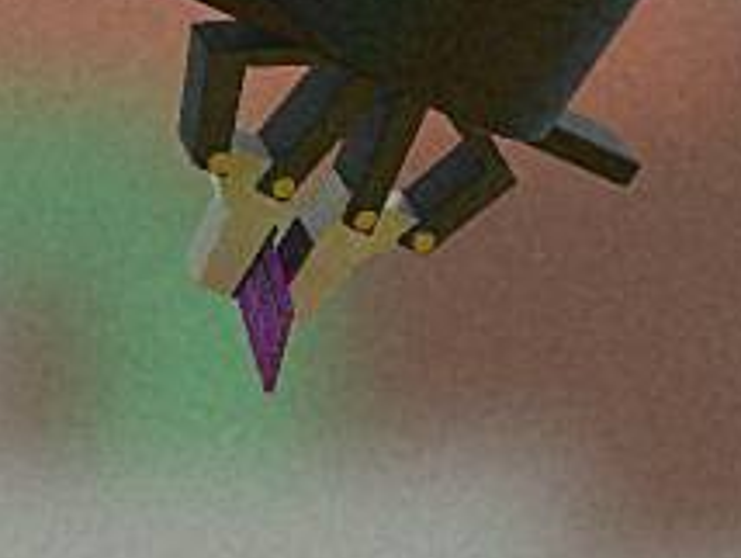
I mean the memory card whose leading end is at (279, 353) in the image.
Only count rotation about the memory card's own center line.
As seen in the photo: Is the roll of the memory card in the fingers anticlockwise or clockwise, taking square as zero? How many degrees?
anticlockwise, 23°
